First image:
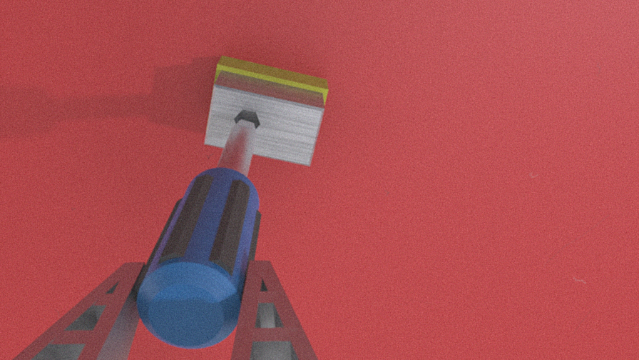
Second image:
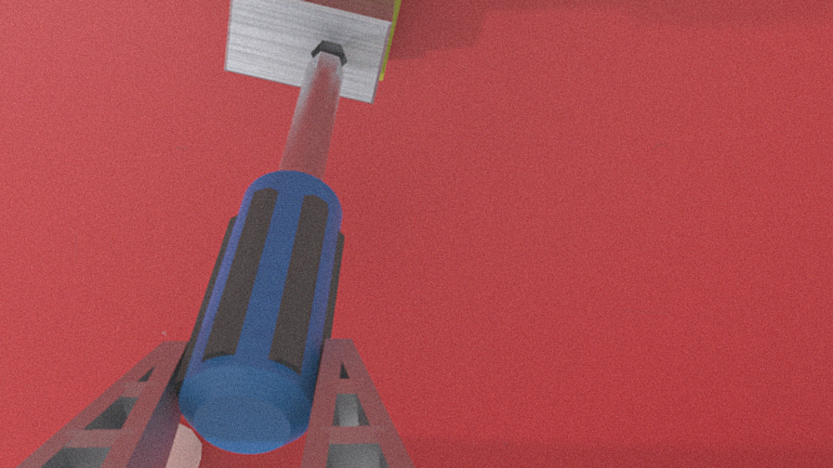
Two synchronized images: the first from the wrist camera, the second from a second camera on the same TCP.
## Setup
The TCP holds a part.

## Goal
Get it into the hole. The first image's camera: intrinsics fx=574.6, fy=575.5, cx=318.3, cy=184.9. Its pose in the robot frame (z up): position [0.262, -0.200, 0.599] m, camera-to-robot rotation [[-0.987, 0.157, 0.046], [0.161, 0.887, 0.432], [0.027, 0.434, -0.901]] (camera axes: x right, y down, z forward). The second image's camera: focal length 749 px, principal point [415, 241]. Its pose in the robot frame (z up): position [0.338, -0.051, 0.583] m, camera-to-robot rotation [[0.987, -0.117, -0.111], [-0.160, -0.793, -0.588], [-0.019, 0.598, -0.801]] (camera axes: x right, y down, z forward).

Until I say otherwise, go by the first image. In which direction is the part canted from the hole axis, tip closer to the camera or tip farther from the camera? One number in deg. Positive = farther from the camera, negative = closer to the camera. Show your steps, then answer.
Tip at [244, 131]
50 mm back along its center line: [228, 181]
If it were straight, that would be at [229, 189]
The difference has a component of 6.8 px closer to the camera
At about 2.99 px/mm, that's 6.8 / 2.99 = 2.3 mm
Its tail end leans asin(2.3 / 50) = 3° that way, so its tip points farther from the camera
So: 3
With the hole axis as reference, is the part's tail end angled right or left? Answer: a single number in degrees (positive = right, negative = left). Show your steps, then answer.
Tip at [244, 131]
50 mm back along its center line: [228, 181]
If it were straight, that would be at [229, 189]
The difference has a component of 3.0 px left
At about 3.37 px/mm, that's 3.0 / 3.37 = 0.9 mm
Its tail end leans asin(0.9 / 50) = 1° that way, so its tip points right
So: -1
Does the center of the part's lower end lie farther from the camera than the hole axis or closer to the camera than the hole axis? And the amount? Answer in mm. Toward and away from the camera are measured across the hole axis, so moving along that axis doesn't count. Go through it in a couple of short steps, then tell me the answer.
The first image: tip at [244, 131], hole at [247, 121]
The second image: tip at [326, 67], hole at [329, 57]
Let g be the gap along the axis, d the offset away from the first image's camera, and s the offset to the right in the first image
s ≈ 0.0 mm
In the first image it looks 3.7 mm out along the axis: 0.34 g + 0.94 d = 3.7
In the second image it looks 2.7 mm out along the axis: 0.41 g - 0.91 d + 0.03 s = 2.7
Solving: g = 8.5 mm, d = 0.9 mm
So: Farther, 0.9 mm
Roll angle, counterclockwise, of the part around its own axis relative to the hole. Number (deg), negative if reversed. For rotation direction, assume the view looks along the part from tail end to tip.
-5
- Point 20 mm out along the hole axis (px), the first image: [242, 140]
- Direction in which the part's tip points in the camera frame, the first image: [-0.02, -0.39, 0.92]
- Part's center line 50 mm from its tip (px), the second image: [301, 172]
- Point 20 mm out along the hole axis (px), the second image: [320, 88]
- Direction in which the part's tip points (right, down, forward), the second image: [0.02, -0.64, 0.77]
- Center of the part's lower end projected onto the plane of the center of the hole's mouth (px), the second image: [329, 54]
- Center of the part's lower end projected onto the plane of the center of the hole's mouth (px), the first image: [246, 123]
